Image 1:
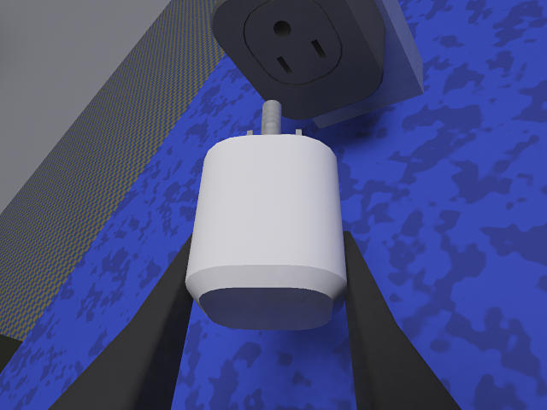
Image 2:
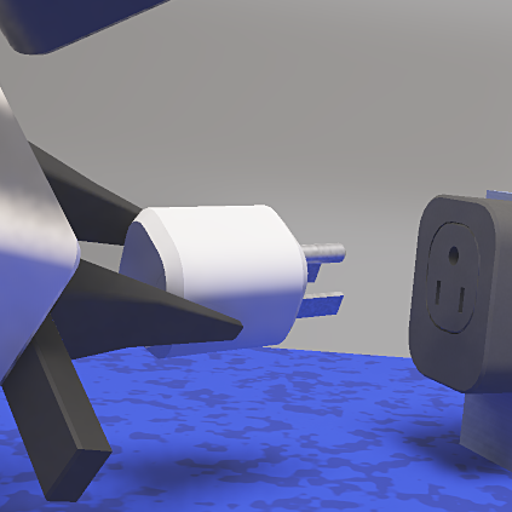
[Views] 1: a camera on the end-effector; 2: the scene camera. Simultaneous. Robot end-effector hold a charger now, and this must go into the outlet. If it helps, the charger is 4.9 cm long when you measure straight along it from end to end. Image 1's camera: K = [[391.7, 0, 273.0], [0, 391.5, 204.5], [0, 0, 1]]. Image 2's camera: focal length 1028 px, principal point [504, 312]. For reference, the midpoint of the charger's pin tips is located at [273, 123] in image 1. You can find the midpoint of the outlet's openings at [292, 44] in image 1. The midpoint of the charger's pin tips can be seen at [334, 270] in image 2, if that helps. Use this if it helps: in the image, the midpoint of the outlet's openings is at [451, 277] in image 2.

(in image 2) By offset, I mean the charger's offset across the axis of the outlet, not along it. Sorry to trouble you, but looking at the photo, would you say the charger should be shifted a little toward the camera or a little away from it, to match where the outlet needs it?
away
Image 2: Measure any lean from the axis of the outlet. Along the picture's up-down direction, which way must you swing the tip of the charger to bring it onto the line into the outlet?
Downward
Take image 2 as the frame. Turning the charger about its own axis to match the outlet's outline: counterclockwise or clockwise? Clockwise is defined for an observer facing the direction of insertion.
counterclockwise
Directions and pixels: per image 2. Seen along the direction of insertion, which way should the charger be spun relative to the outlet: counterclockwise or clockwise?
It should be spun counterclockwise.
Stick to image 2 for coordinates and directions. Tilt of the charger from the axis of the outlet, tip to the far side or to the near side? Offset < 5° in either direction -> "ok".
far side
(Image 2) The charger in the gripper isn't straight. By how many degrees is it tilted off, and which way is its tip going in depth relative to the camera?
7°, tip away from the camera
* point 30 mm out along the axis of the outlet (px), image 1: [275, 113]
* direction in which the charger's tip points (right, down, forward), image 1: [0.02, -0.84, 0.55]
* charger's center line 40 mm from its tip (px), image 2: [180, 281]
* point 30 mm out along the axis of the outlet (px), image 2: [349, 273]
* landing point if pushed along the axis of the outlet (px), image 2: [453, 276]
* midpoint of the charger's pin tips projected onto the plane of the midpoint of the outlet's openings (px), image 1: [293, 42]
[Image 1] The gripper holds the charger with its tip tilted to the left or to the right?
The tip is tilted to the left.
